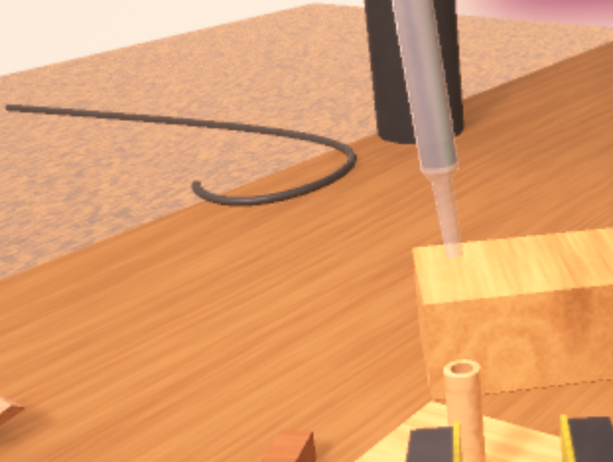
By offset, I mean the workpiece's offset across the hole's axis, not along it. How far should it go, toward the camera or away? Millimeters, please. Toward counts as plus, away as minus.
+2.1 mm
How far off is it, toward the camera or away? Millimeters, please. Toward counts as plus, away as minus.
-2.1 mm
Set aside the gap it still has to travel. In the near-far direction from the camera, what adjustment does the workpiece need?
Move it nearer the camera.
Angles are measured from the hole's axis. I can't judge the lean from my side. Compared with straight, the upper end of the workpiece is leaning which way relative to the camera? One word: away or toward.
away
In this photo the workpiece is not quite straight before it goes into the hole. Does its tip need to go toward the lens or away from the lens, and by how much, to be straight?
Away from the lens, 4°
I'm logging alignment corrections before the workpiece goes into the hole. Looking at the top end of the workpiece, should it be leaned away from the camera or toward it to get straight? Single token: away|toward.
toward
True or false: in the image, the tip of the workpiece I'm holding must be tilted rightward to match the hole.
False
